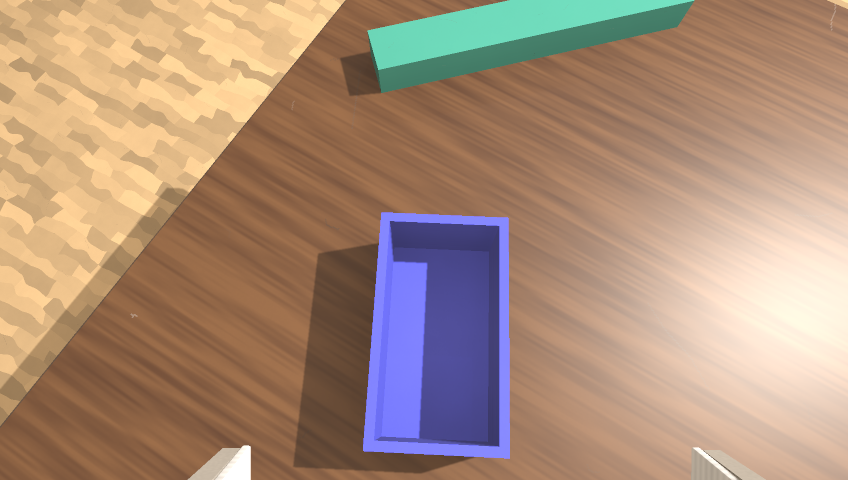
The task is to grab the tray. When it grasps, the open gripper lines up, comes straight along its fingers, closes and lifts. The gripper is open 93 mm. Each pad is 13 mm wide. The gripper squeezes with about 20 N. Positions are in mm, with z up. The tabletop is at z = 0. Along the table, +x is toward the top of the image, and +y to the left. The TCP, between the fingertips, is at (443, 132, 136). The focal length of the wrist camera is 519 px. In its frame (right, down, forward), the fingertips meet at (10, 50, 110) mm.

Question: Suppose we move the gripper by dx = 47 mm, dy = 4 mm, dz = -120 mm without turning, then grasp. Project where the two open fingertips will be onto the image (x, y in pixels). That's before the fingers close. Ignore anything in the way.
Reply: (335, 333) and (537, 334)

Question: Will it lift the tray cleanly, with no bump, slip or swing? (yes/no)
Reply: yes

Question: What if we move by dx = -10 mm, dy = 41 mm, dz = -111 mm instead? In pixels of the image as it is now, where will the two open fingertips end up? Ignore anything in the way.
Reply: (233, 470) and (460, 471)

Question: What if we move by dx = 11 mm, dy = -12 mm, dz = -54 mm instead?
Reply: (346, 418) and (639, 419)

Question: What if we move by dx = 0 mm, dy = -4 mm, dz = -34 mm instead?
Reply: (304, 461) and (642, 462)

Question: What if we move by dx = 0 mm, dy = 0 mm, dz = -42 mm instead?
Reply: (297, 458) and (619, 460)

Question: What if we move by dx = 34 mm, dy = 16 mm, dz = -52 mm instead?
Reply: (264, 343) and (548, 344)
